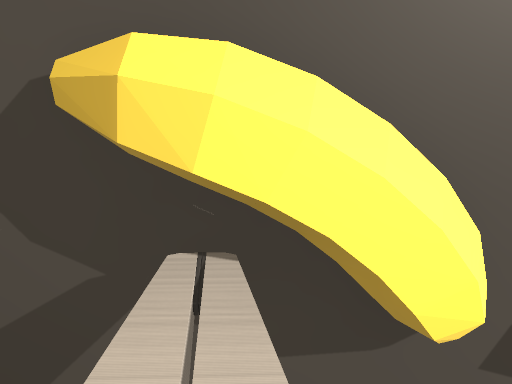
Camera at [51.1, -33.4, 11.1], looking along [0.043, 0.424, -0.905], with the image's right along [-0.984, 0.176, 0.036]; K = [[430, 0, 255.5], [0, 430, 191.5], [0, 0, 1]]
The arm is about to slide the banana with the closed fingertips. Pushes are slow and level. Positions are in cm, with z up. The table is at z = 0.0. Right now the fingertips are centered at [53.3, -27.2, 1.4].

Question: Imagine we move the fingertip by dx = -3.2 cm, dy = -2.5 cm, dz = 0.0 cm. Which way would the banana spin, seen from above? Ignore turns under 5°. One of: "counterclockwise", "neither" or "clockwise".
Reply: clockwise

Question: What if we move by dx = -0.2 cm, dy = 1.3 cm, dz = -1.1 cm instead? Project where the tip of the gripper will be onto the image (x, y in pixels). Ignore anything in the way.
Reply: [221, 271]
